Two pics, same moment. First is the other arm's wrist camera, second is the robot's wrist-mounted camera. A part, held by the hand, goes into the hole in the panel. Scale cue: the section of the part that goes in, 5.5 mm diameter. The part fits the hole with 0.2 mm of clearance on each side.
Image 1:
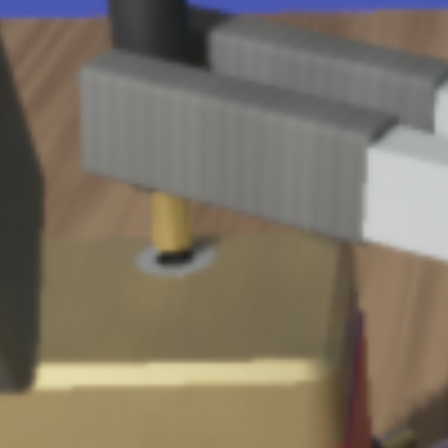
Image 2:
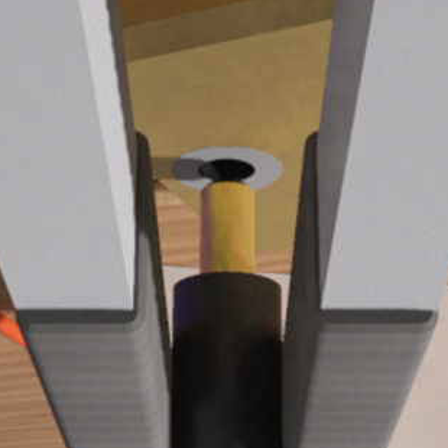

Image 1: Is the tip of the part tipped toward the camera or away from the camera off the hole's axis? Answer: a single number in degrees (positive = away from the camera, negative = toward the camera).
0

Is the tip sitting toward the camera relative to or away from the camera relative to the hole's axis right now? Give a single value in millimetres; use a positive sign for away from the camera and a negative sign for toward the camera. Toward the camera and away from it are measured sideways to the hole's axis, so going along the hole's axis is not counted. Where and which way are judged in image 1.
0

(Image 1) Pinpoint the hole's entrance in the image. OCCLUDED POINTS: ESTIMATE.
(175, 258)

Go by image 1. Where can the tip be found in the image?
(173, 247)

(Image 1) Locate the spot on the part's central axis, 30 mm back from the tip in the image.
(152, 46)

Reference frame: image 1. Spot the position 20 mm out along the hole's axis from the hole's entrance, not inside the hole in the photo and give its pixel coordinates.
(161, 127)

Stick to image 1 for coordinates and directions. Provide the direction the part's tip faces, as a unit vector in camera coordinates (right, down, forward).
[0.07, 0.89, 0.46]

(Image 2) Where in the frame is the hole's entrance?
(226, 170)

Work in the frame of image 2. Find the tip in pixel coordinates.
(227, 185)

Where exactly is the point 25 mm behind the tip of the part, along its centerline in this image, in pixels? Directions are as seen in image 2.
(226, 427)

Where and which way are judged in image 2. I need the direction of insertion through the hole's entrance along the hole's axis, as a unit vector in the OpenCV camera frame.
[0.00, -0.98, 0.19]

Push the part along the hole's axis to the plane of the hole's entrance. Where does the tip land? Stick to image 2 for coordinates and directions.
(227, 170)

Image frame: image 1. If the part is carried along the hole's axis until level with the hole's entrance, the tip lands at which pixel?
(174, 258)
